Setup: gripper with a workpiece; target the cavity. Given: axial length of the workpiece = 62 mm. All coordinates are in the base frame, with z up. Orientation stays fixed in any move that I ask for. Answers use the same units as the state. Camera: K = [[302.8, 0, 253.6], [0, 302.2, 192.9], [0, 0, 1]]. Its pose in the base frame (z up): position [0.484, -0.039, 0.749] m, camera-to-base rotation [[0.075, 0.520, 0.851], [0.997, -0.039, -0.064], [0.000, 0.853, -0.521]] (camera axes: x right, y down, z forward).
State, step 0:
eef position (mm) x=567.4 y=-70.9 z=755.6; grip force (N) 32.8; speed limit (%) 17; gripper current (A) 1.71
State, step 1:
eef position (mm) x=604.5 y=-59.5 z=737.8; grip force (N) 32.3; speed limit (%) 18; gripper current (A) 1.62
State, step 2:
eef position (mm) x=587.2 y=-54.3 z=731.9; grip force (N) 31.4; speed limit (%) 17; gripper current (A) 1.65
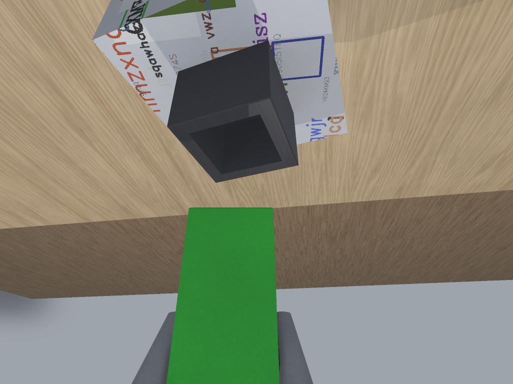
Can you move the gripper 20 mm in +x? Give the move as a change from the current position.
x=20.0 y=0.0 z=0.0
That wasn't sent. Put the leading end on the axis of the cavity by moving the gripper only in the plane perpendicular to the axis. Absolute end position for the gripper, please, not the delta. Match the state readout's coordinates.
x=586.0 y=-53.3 z=731.9
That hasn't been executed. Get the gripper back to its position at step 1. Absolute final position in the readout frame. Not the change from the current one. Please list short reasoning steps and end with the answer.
Now at x=587.2 y=-54.3 z=731.9
Move by x=17.3 y=-5.2 z=5.9
x: 587.2 + 17.3 = 604.5
y: -54.3 - 5.2 = -59.5
z: 731.9 + 5.9 = 737.8
Answer: x=604.5 y=-59.5 z=737.8
